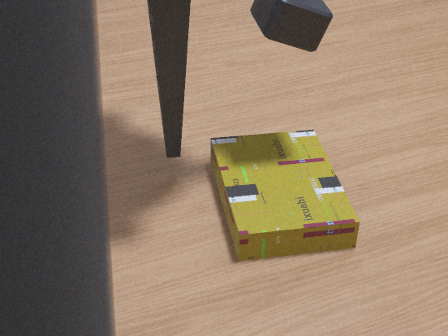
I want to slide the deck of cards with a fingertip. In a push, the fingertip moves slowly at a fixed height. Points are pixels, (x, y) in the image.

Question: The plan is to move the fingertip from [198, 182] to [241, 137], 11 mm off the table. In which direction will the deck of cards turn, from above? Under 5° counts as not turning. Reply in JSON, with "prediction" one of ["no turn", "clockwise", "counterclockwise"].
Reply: {"prediction": "clockwise"}
